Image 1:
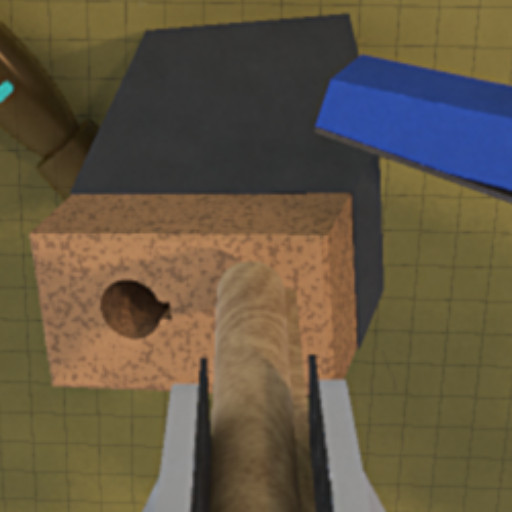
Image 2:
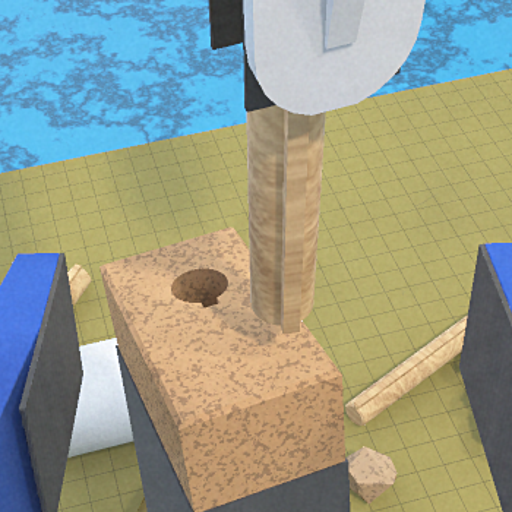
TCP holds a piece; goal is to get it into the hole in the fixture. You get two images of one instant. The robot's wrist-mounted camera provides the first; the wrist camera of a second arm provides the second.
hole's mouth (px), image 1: (130, 309)
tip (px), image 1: (250, 290)
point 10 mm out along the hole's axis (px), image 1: (108, 337)
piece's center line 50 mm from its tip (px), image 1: (254, 482)
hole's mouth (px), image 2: (199, 285)
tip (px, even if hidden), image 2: (281, 303)
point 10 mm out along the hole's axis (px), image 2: (191, 233)
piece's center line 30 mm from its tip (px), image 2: (285, 141)
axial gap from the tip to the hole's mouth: 8 mm
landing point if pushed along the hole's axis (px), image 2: (285, 344)
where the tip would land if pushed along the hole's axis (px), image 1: (263, 269)
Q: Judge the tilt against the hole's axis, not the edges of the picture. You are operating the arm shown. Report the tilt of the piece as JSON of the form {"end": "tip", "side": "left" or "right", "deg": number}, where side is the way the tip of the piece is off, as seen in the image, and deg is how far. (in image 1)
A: {"end": "tip", "side": "left", "deg": 14}
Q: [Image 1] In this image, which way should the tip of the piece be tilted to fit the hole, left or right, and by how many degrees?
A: Right, 14 degrees
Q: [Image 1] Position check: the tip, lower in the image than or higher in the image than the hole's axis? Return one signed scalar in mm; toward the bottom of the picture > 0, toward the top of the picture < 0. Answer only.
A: -8
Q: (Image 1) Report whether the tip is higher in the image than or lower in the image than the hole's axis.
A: higher
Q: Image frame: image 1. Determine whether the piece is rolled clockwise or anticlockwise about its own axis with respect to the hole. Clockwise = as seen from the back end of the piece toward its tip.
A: clockwise
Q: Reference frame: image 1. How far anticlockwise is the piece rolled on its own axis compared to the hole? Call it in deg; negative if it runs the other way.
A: -11
